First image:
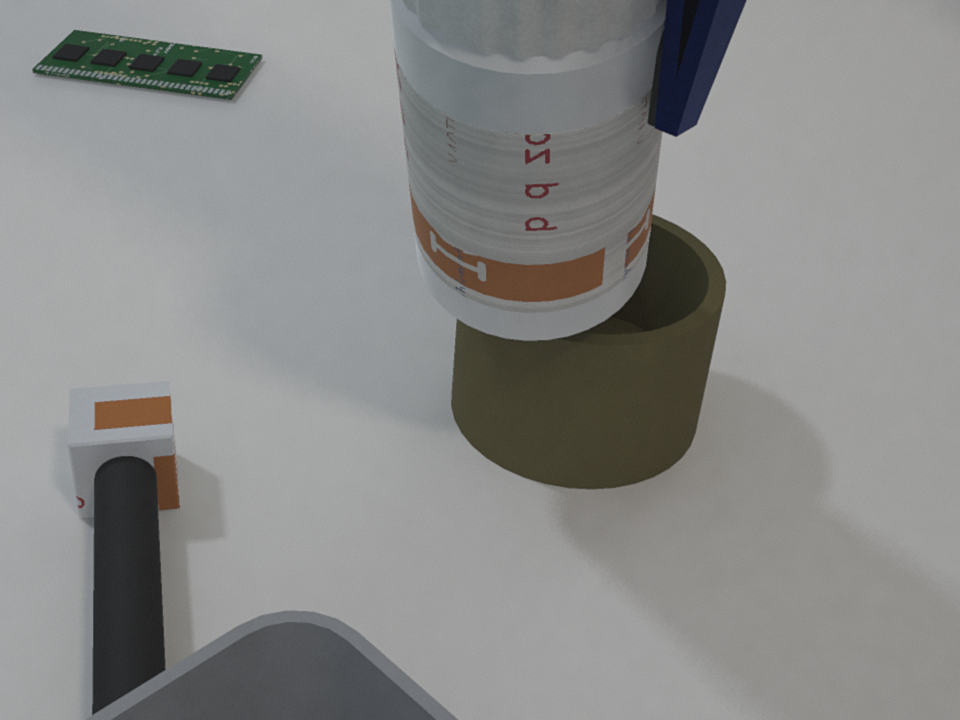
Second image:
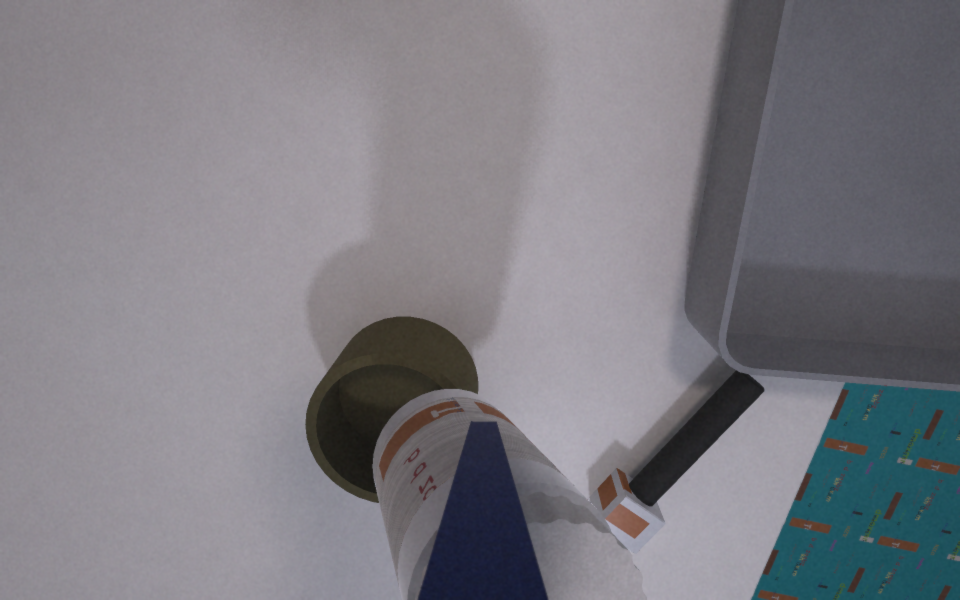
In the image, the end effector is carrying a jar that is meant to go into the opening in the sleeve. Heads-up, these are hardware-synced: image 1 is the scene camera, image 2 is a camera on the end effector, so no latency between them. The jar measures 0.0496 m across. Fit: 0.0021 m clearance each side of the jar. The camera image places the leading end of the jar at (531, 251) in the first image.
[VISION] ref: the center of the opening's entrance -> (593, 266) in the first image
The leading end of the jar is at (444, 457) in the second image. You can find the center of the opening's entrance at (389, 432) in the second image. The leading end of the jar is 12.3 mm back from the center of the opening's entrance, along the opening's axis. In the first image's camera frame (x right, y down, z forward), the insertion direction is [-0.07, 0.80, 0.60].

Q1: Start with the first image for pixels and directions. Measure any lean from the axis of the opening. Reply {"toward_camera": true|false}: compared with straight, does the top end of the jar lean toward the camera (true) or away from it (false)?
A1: {"toward_camera": true}

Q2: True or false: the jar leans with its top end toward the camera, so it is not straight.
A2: True

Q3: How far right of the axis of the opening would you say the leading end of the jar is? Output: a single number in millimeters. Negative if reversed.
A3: -14.1

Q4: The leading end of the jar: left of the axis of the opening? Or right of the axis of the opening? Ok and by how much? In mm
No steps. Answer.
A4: left, 14.1 mm

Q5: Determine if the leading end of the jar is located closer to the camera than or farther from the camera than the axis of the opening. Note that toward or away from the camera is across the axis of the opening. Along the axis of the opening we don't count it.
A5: closer

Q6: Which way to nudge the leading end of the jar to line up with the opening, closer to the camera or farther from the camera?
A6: farther

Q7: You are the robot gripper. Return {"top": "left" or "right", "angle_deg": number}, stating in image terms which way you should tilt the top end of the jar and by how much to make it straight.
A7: {"top": "right", "angle_deg": 3}

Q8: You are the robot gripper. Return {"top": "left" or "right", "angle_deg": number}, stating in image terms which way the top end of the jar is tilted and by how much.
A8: {"top": "left", "angle_deg": 3}
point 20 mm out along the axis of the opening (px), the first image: (603, 191)
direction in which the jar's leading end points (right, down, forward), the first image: [0.03, 0.56, 0.83]
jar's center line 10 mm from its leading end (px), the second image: (451, 468)
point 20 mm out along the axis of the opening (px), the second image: (377, 462)
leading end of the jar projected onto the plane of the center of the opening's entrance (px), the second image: (448, 438)
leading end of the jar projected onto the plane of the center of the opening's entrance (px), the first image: (526, 298)
